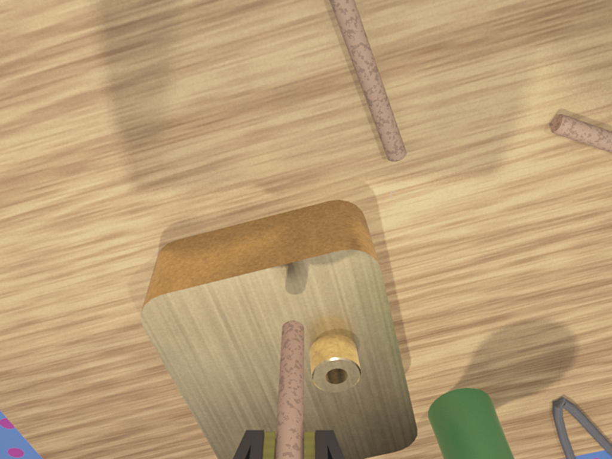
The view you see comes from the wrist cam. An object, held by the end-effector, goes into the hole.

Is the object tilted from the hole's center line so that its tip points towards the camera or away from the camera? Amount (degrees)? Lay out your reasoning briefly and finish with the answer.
Tip at (293, 327)
30 mm back along its center line: (290, 426)
If it were straight, that would be at (299, 426)
The difference has a component of 1.4 px towards the camera
At about 3.15 px/mm, that's 1.4 / 3.15 = 0.4 mm
Its rear end leans asin(0.4 / 30) = 1° that way, so its tip points away from the camera
Final answer: away, 1 deg

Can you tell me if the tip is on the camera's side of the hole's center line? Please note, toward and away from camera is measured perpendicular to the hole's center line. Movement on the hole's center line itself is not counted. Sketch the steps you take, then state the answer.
Tip at (293, 327), hole at (336, 376)
Gap along the axis ≈ 3.0 mm
Pushed straight in, it lands at (292, 319)
Its miss has a component of 61.1 px towards the camera
Scale that way ≈ 2.69 px/mm
Offset = 61.1 / 2.69 = 22.7 mm
Final answer: yes

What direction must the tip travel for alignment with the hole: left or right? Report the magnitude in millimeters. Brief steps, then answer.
Tip at (293, 327), hole at (336, 376)
Gap along the axis ≈ 3.0 mm
Pushed straight in, it lands at (292, 319)
Its miss has a component of 37.4 px left
Scale that way ≈ 3.7 px/mm
Offset = 37.4 / 3.7 = 10.1 mm
Final answer: right, 10.1 mm

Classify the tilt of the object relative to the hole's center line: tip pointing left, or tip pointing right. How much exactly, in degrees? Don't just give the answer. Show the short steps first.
Tip at (293, 327)
30 mm back along its center line: (290, 426)
If it were straight, that would be at (299, 426)
The difference has a component of 9.2 px left
At about 4.83 px/mm, that's 9.2 / 4.83 = 1.9 mm
Its rear end leans asin(1.9 / 30) = 4° that way, so its tip points right
Final answer: right, 4 deg

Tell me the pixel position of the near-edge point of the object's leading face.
(292, 320)

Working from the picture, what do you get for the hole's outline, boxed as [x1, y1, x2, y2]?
[325, 368, 347, 384]

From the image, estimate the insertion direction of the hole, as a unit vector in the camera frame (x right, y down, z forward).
[-0.06, -0.53, 0.84]

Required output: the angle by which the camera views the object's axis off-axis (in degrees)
42 deg

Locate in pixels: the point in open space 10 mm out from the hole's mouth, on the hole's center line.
(340, 405)

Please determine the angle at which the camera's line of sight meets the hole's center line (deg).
48 deg
